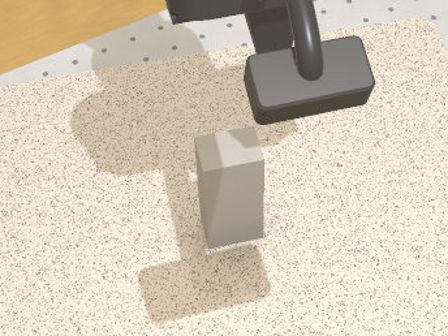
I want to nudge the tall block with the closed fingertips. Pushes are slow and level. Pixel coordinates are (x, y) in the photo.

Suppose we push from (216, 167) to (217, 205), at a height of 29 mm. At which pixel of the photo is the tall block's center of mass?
(230, 189)

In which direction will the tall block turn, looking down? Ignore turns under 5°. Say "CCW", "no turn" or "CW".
CCW
